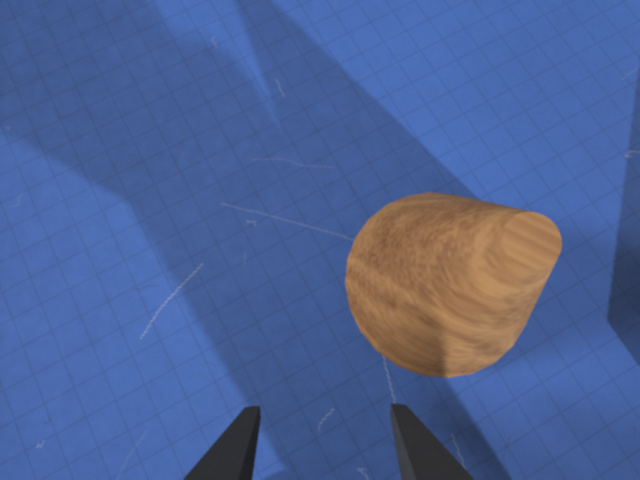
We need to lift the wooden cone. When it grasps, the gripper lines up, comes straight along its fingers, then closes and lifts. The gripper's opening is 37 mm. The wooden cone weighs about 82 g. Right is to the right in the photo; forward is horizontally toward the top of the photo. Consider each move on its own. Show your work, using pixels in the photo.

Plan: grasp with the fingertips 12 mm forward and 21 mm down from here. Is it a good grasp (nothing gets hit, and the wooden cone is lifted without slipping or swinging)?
Open fingertips: (270, 362) and (378, 360)
Their height above the table: 21 mm
Way in: clear.
Between the pads: nothing. They close 17 mm short of it.
Answer: No

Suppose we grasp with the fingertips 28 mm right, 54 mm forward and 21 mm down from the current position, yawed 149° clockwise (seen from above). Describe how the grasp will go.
Open fingertips: (358, 268) and (442, 215)
Their height above the table: 21 mm
Way in: a finger hits the wooden cone at (444, 199).
Answer: A finger hits the wooden cone on the way in.
